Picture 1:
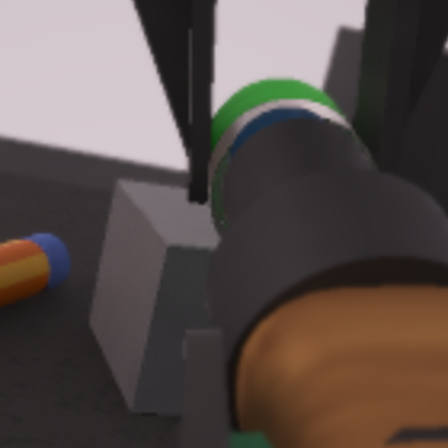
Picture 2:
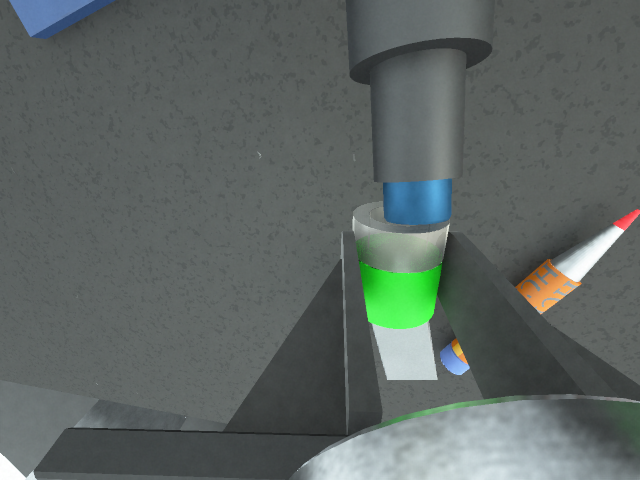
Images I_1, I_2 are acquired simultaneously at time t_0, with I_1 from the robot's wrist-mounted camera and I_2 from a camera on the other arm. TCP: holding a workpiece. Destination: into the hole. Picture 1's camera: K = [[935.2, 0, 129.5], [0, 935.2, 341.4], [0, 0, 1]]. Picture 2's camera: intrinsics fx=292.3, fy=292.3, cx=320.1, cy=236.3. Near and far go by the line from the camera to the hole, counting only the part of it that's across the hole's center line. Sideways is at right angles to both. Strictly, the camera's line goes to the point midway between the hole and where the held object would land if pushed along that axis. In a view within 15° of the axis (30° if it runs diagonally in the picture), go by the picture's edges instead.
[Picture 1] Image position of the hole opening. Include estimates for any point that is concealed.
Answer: (294, 198)

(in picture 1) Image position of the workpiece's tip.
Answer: (282, 155)

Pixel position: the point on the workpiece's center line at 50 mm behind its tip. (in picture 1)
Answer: (354, 344)

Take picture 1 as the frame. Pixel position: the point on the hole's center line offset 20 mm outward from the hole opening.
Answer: (310, 240)

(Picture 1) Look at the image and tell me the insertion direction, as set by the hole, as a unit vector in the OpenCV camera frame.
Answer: [0.04, -0.44, 0.90]

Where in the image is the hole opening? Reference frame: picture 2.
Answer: (399, 215)

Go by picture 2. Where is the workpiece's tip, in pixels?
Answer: (416, 218)

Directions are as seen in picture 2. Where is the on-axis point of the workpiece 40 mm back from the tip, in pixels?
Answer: (415, 52)

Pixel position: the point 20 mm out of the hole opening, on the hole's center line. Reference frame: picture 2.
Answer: (407, 144)

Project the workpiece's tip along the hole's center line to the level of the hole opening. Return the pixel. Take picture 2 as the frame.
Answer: (415, 224)

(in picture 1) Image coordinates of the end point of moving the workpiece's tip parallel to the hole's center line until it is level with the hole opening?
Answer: (281, 153)

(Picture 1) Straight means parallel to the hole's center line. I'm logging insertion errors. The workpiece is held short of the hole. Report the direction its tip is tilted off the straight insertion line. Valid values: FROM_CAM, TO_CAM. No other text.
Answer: TO_CAM

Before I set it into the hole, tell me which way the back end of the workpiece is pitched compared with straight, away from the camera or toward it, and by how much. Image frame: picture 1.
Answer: Away from the camera by 11°

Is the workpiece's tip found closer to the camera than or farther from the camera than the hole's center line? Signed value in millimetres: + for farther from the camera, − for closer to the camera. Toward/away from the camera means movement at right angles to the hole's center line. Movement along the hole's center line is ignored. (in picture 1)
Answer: -7.9

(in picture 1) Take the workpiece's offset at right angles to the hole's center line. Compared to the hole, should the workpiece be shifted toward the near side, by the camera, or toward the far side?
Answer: Toward the far side, 7.9 mm.

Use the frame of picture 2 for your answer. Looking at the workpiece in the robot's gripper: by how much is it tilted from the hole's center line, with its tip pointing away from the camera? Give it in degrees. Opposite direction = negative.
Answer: -9

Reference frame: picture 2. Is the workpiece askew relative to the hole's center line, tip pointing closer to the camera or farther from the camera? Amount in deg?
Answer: closer, 9°
